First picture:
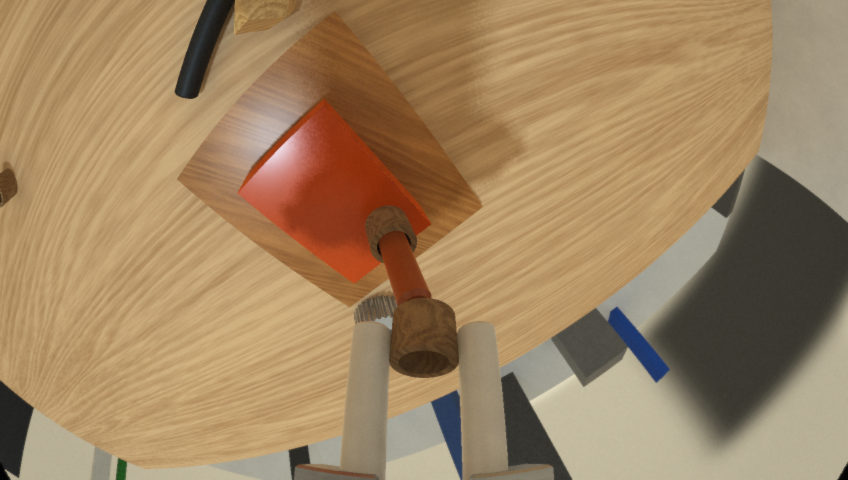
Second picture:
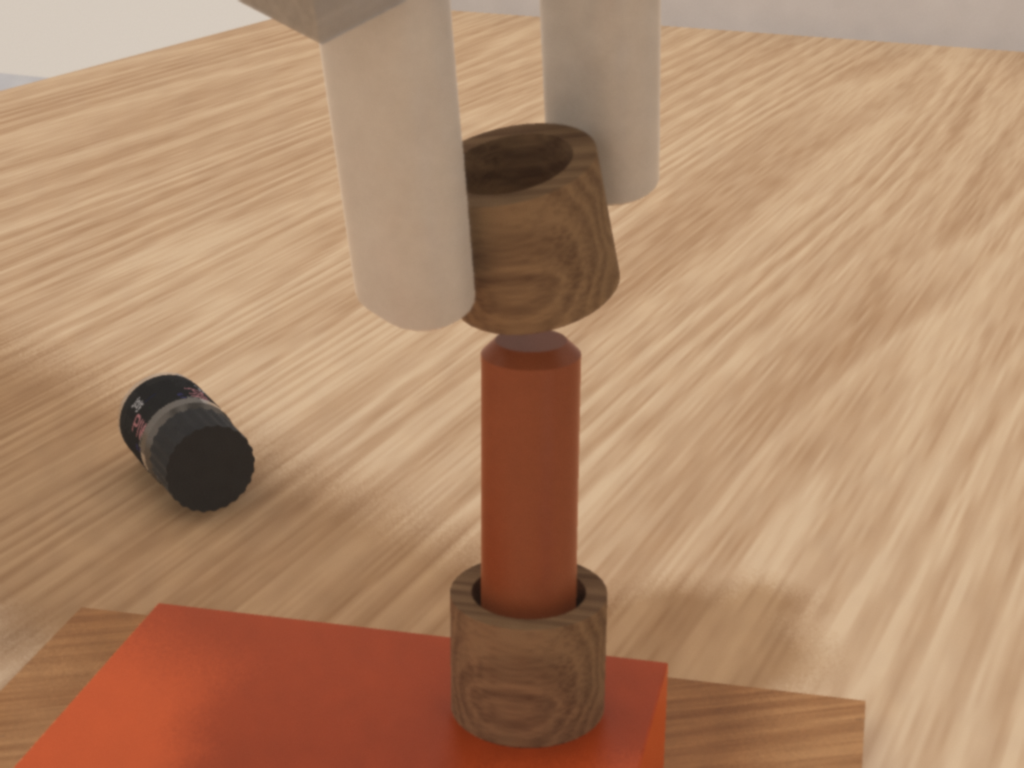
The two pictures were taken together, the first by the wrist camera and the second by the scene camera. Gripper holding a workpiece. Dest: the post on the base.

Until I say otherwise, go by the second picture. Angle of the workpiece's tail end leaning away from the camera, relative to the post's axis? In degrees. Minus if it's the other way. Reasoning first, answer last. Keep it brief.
If it were straight, the workpiece would be seen about 72° from end-on
It's seen about 60° from end-on
Its tail end leans 72 - 60 = 12° toward the camera, so its leading end points away from the camera
So: -12
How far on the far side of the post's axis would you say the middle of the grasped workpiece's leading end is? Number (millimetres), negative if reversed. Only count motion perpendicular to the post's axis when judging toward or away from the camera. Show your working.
The second picture: leading end at (537, 289), post at (531, 339)
The first picture: leading end at (424, 317), post at (416, 304)
Let g be the gap along the axis, d the offset away from the second picture's camera, and s the offset to the right in the second picture
s ≈ 0.8 mm
In the second picture it looks 7.0 mm out along the axis: 0.94 g + 0.33 d = 7.0
In the first picture it looks 1.1 mm across the axis (right is positive): 0.83 d + 0.56 s = 1.1
Solving: g = 7.2 mm, d = 0.8 mm
So: 0.8
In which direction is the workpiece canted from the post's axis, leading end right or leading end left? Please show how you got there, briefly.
Leading end at (537, 289)
10 mm back along its center line: (523, 227)
If it were straight, that would be at (538, 220)
The difference has a component of 14.2 px left
At about 7.3 px/mm, that's 14.2 / 7.3 = 1.9 mm
Its tail end leans asin(1.9 / 10) = 11° that way, so its leading end points right
So: right
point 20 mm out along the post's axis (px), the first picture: (431, 345)
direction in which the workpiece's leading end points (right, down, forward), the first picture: [0.00, -0.59, 0.81]
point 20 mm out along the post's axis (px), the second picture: (532, 201)
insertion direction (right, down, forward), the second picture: [0.00, 0.93, 0.36]
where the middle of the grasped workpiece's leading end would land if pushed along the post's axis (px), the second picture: (536, 338)
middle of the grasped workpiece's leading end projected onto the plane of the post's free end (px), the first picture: (418, 304)
